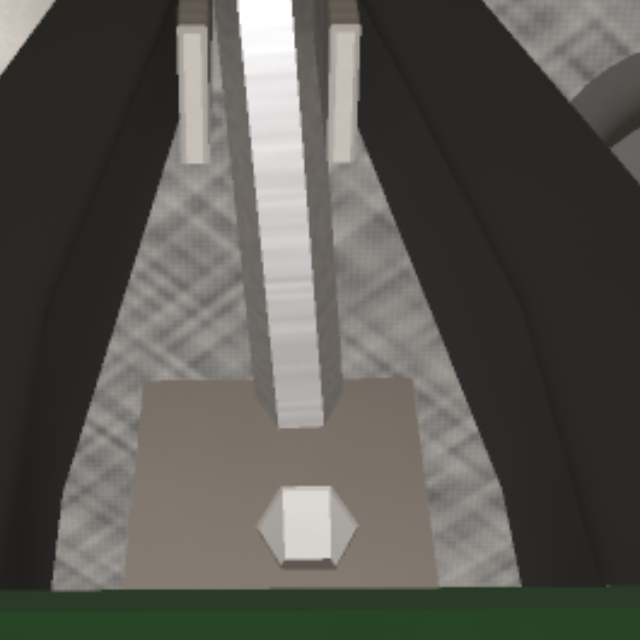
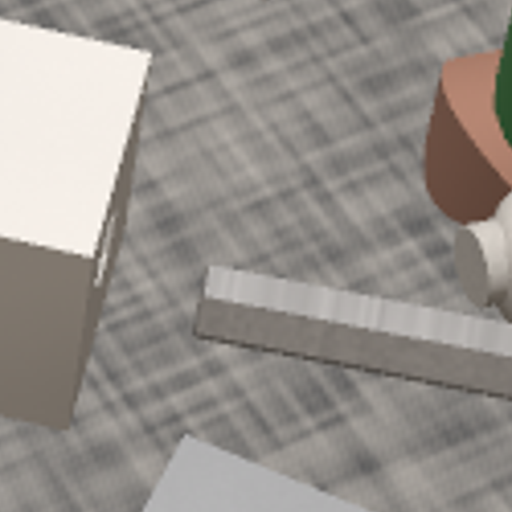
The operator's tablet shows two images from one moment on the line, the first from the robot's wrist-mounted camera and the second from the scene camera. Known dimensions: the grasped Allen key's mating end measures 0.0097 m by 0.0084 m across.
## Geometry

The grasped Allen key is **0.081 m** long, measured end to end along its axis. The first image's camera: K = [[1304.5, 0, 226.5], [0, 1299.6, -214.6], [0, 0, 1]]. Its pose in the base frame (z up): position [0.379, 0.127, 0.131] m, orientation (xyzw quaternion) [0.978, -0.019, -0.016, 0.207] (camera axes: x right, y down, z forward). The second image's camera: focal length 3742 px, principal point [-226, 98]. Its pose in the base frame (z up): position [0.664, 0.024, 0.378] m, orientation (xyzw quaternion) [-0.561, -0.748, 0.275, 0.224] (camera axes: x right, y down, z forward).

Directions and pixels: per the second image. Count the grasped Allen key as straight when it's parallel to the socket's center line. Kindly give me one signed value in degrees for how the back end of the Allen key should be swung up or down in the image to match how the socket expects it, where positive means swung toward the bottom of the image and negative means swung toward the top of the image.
+2°
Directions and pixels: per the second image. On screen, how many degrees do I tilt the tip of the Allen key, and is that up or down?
2°, up
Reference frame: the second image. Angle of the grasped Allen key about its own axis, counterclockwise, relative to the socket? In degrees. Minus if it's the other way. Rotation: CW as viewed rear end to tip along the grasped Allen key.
1
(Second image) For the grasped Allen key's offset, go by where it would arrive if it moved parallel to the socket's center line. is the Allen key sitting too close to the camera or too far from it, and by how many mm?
too far from the camera, 5.3 mm
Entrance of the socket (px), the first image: [307, 527]
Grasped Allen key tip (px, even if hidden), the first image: [299, 398]
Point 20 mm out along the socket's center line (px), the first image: [303, 394]
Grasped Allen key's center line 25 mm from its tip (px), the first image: [284, 222]
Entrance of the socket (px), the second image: [106, 246]
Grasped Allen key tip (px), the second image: [198, 300]
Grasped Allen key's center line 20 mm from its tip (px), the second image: [364, 333]
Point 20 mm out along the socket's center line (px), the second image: [272, 284]
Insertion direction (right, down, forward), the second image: [-0.96, -0.22, 0.16]
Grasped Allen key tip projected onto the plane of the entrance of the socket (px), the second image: [102, 278]
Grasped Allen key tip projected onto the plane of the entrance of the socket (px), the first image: [301, 473]
